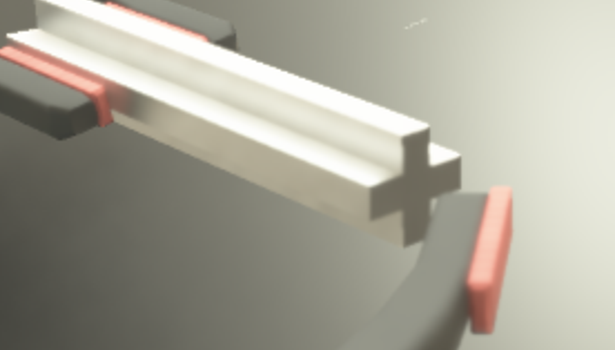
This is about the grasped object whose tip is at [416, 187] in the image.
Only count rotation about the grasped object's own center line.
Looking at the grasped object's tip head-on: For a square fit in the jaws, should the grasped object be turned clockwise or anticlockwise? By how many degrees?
anticlockwise, 12°

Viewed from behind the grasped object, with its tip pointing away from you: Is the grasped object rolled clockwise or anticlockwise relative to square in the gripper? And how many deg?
anticlockwise, 12°
